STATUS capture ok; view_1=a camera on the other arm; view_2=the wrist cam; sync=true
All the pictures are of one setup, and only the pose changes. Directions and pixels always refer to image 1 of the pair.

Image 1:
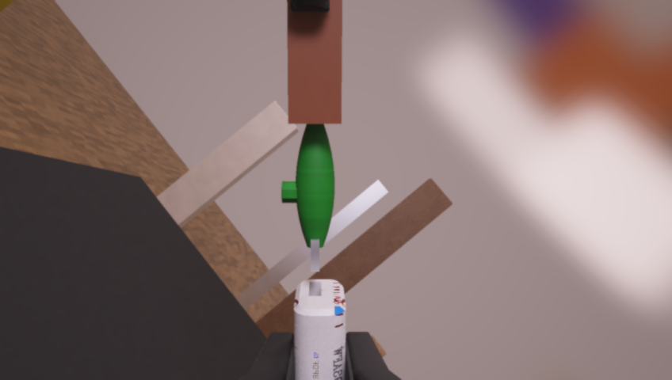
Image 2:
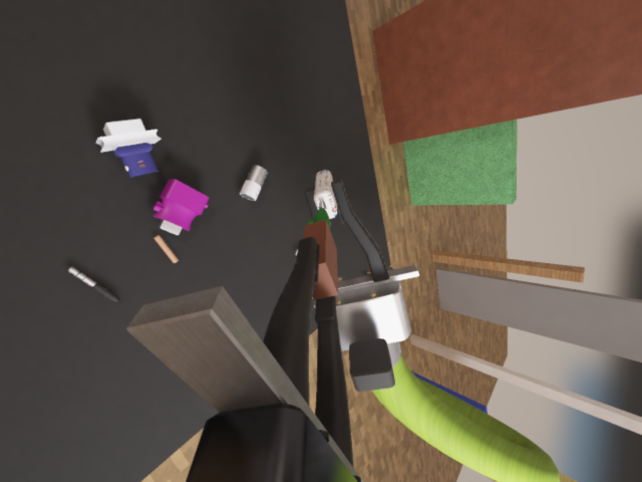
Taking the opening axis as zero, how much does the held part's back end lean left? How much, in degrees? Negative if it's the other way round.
0

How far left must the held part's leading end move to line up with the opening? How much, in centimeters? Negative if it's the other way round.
0.00

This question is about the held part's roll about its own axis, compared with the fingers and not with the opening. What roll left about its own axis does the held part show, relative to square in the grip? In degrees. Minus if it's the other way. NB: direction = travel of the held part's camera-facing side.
0

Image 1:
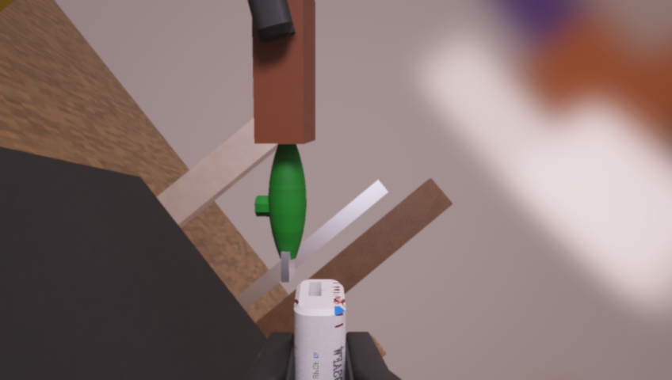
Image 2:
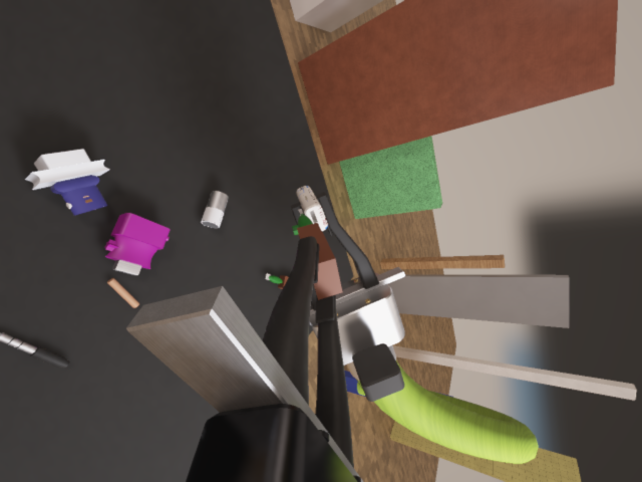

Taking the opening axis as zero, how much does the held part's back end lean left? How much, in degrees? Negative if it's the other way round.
0

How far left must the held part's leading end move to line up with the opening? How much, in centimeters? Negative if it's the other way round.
-0.83

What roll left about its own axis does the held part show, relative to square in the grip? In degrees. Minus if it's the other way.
+7

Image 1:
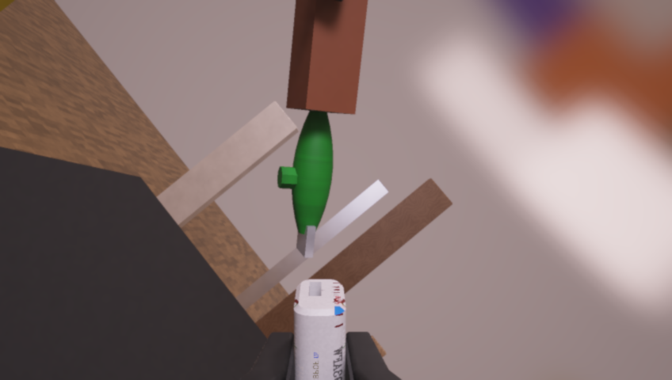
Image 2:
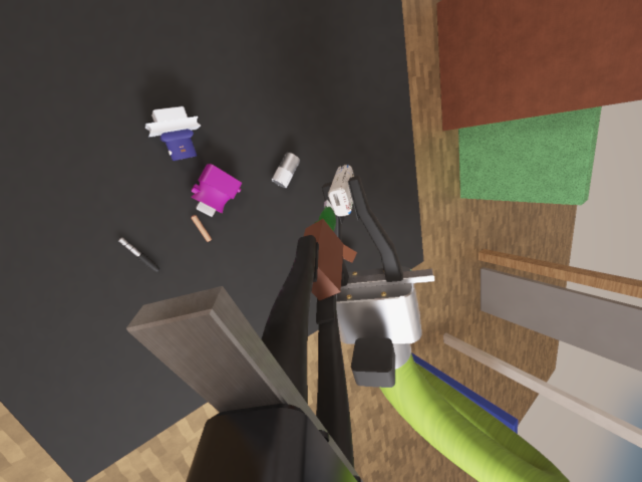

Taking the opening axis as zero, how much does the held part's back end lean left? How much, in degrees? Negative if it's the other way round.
-6

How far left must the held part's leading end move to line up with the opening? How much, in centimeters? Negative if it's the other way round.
-0.33

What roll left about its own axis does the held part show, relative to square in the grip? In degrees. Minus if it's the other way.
-18

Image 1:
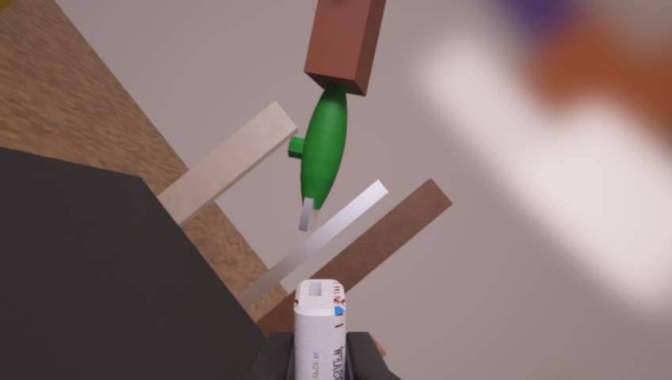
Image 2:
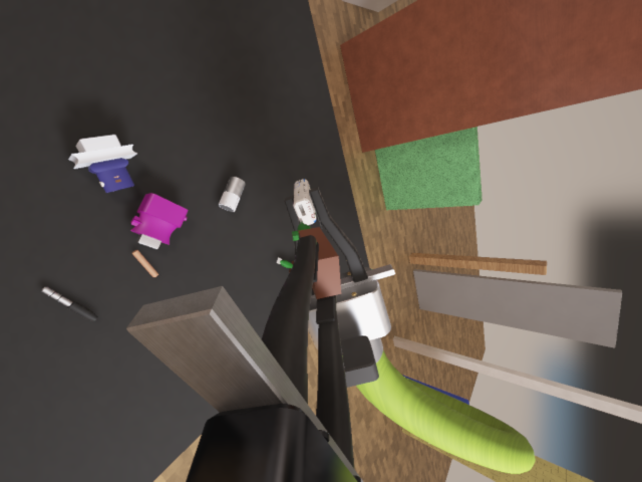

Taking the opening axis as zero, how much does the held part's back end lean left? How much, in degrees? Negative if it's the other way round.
-12

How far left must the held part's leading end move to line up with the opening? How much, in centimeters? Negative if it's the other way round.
-0.24

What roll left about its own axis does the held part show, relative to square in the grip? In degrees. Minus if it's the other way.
+15

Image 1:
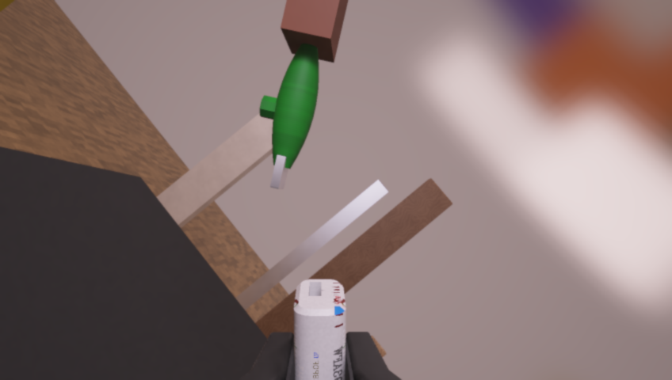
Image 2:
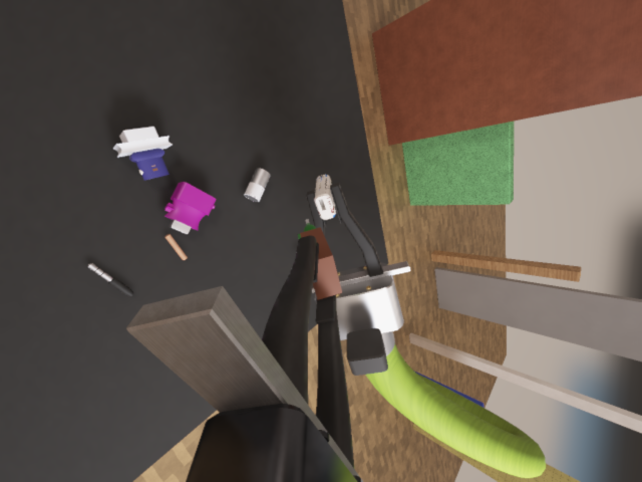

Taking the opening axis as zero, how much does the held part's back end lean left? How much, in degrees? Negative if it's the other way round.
-13

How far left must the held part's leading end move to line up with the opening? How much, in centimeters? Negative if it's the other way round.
-1.12

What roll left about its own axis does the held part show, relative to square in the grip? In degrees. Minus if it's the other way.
+6
